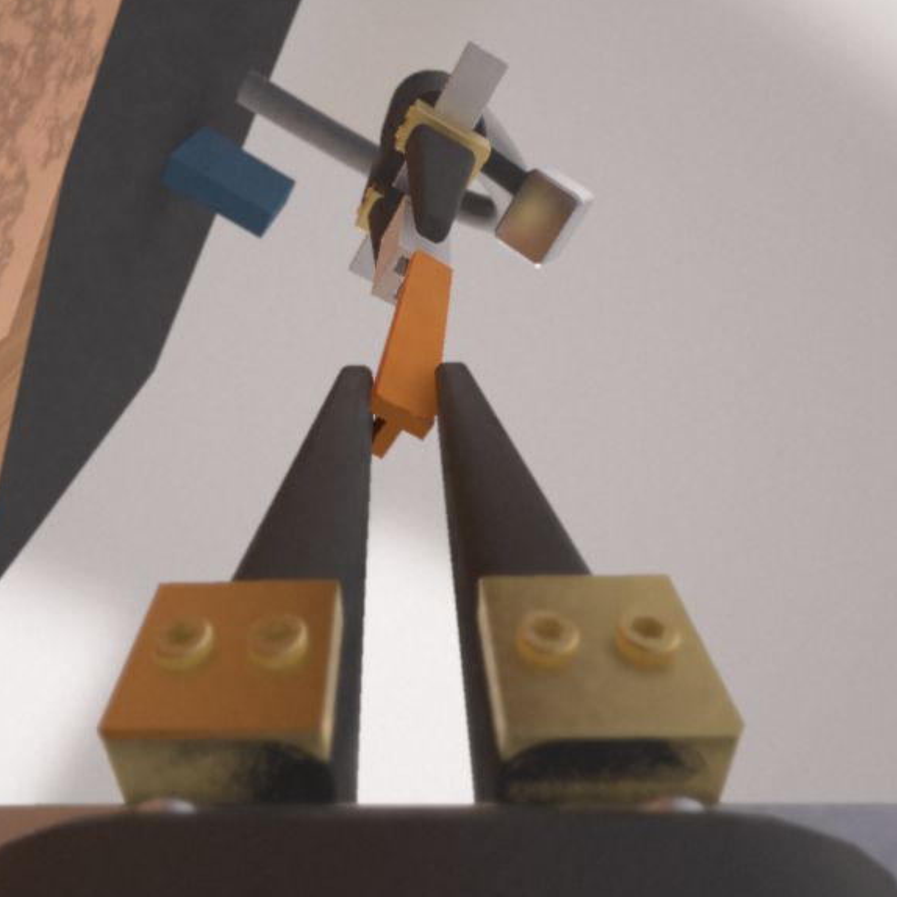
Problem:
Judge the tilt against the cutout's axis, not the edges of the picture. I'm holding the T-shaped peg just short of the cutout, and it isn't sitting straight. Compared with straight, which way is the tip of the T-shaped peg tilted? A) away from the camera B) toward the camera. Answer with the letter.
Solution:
A
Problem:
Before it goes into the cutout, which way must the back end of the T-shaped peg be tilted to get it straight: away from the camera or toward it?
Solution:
The back end must be tilted 3.8° away from the camera.
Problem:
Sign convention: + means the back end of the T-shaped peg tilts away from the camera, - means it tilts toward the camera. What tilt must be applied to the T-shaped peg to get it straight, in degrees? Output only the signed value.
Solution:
+3.8
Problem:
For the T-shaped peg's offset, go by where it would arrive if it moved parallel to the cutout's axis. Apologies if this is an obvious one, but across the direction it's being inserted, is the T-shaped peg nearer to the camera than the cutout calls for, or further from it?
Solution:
nearer
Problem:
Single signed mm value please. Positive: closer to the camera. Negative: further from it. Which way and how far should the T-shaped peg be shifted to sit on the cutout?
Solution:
-6.5
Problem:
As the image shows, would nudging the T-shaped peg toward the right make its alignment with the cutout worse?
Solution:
Yes
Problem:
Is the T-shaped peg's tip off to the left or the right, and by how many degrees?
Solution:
The right, 3.2°
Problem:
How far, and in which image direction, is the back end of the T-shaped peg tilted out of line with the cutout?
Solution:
3.2° to the left
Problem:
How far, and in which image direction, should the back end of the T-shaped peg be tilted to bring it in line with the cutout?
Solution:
3.2° to the right
